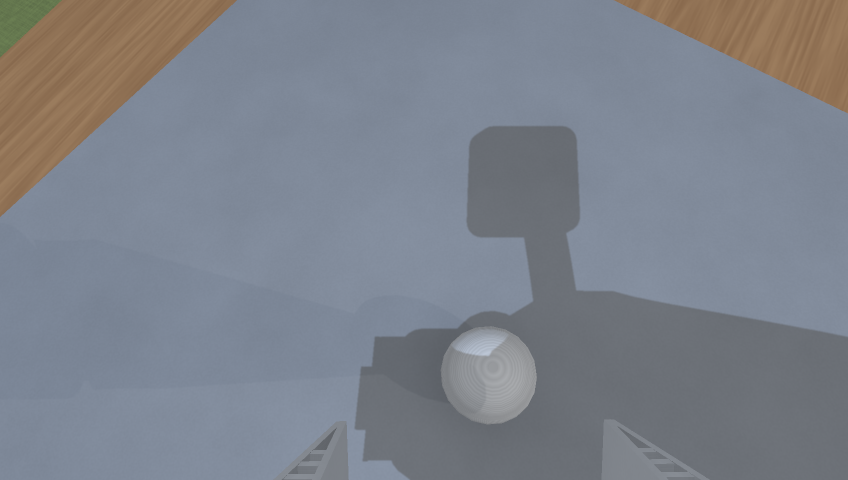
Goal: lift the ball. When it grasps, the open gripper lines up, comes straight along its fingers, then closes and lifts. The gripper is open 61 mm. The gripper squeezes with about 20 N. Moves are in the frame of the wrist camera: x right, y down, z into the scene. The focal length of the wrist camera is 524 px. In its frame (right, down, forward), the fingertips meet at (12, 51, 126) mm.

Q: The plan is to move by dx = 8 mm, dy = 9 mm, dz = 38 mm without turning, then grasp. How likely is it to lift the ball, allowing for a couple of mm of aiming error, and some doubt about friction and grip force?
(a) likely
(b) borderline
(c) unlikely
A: c
